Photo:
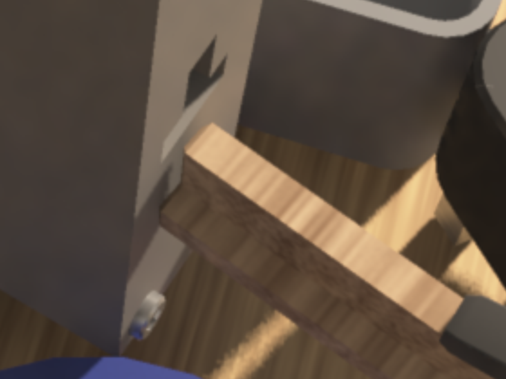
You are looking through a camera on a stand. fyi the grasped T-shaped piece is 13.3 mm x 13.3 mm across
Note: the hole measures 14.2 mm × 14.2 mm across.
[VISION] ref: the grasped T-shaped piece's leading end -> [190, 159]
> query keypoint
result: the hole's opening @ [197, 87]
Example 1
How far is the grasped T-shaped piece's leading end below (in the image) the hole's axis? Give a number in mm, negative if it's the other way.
7.8
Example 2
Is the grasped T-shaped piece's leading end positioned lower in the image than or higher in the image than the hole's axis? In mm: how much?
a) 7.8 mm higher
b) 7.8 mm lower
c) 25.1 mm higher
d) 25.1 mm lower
b
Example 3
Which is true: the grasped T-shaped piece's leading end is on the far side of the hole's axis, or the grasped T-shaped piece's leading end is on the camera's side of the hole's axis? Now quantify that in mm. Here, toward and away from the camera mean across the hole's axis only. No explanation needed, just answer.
Far side, 13.1 mm
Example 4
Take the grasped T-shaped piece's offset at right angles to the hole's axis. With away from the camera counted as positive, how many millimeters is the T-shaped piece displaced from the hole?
13.1 mm
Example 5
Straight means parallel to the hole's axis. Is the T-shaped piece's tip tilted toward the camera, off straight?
No.
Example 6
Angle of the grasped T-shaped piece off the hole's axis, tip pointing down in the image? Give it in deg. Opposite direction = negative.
-6
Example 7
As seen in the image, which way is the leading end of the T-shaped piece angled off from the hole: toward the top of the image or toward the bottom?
top
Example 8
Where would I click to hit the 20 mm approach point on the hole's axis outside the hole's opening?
[351, 171]
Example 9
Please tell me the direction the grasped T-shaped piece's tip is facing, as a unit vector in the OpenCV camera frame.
[-0.77, -0.59, 0.24]
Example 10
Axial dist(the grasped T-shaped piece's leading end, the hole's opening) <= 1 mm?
Yes
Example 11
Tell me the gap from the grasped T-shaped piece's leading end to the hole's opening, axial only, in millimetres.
0.8 mm
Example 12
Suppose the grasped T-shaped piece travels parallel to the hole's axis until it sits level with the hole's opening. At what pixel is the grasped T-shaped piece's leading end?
[184, 156]
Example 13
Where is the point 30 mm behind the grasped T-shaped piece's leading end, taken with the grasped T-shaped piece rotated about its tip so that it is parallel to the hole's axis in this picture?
[408, 281]
